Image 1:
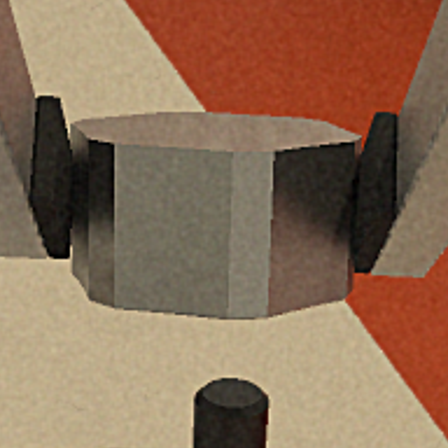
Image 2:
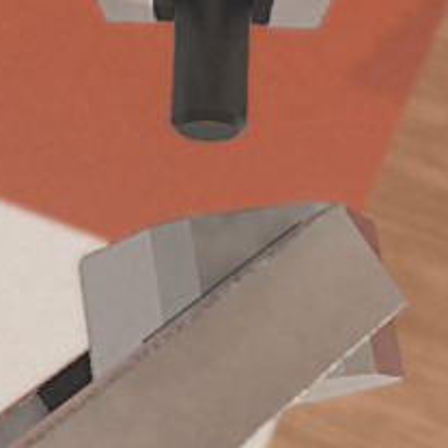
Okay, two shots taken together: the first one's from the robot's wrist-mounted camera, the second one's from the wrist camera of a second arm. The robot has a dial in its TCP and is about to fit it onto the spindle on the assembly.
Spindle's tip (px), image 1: x=232, y=392
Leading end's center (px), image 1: x=210, y=283
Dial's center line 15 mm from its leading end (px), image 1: x=213, y=146
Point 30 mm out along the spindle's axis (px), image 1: x=246, y=139
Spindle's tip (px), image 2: x=208, y=131
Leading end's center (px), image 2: x=226, y=241
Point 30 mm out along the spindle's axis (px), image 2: x=198, y=409
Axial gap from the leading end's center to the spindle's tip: 1.3 cm
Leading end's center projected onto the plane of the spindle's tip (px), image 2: x=230, y=125
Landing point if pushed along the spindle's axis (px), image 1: x=205, y=385
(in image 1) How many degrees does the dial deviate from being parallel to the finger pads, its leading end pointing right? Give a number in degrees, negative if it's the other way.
1
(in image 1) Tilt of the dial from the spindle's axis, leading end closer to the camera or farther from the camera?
Closer
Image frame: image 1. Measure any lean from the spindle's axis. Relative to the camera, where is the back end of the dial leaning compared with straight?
Away from the camera
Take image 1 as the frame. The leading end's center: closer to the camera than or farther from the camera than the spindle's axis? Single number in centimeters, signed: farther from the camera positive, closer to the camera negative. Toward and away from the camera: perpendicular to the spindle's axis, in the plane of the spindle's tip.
0.1
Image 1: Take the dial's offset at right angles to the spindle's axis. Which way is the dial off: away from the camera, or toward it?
away
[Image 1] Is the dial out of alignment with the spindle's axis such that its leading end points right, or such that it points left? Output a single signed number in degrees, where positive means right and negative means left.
1
